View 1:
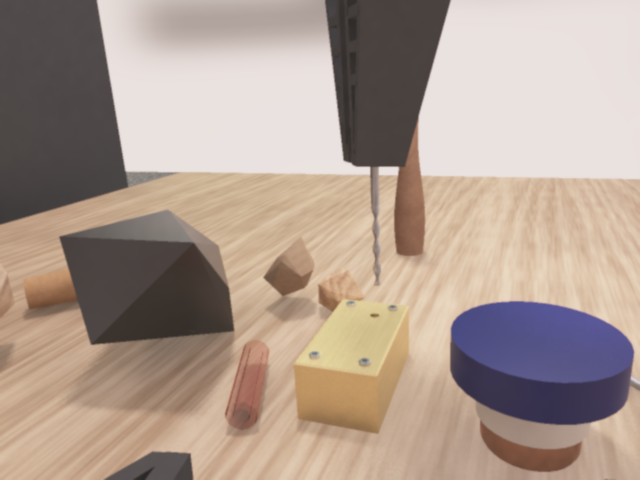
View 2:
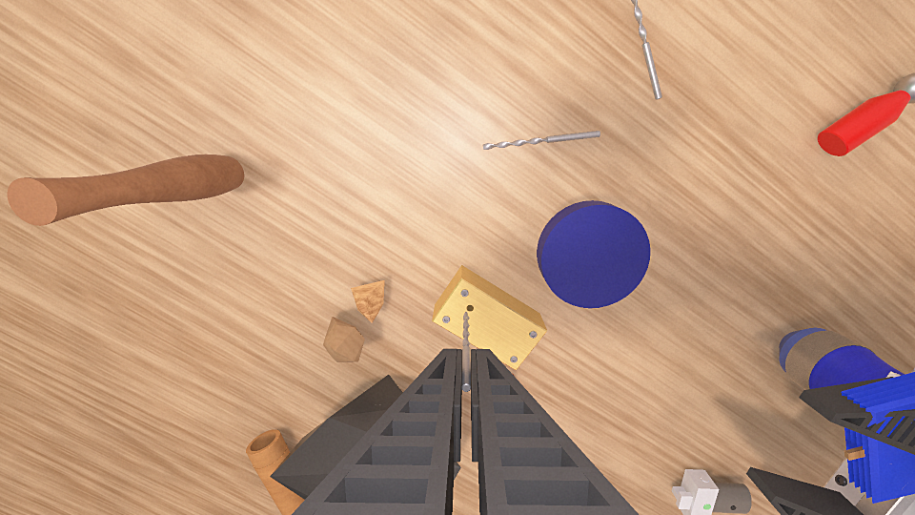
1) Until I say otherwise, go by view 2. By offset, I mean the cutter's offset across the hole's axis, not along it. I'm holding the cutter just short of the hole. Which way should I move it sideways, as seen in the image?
Right.
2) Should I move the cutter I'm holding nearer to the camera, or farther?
I should move it farther.
